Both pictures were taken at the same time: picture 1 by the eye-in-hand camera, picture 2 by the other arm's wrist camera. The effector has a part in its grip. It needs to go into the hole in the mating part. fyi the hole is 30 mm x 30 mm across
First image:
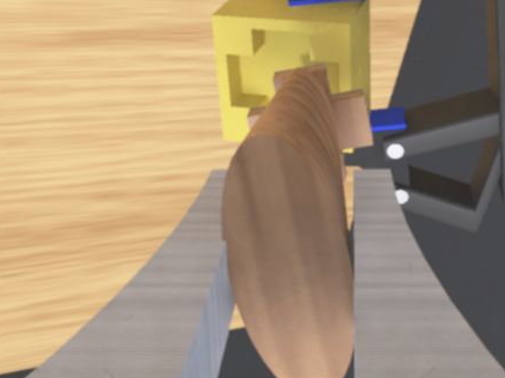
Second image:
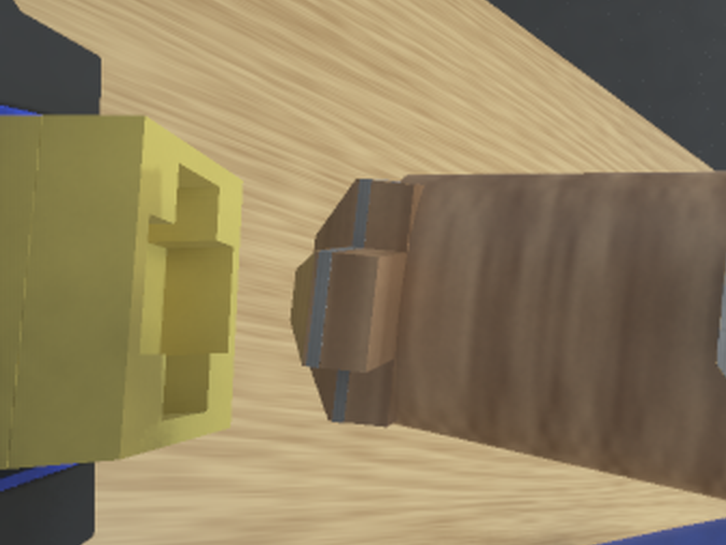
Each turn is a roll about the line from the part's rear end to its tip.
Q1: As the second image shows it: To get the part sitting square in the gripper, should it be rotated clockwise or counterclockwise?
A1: clockwise
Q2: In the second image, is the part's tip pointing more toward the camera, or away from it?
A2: away
